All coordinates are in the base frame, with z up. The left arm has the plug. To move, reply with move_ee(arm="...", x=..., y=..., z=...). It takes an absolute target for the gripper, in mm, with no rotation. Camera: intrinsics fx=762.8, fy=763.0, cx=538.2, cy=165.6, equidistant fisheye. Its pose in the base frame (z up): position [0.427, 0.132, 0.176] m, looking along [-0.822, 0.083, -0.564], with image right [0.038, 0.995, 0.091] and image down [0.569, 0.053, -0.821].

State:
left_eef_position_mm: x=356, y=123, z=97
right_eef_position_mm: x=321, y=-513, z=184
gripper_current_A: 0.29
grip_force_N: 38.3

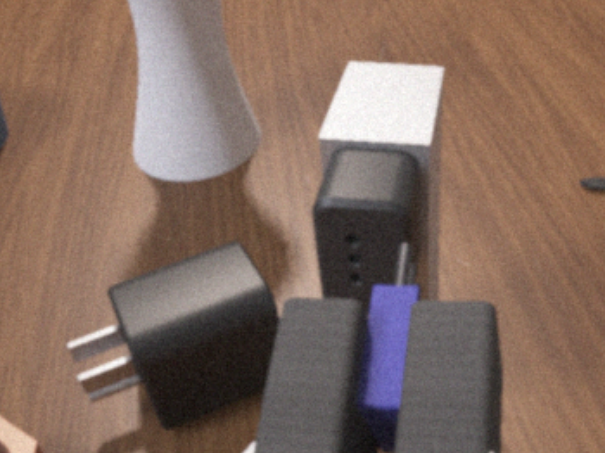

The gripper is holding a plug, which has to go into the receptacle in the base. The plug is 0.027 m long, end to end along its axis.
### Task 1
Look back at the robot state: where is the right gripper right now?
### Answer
x=321, y=-513, z=184
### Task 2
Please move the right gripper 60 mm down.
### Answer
move_ee(arm="right", x=321, y=-513, z=124)
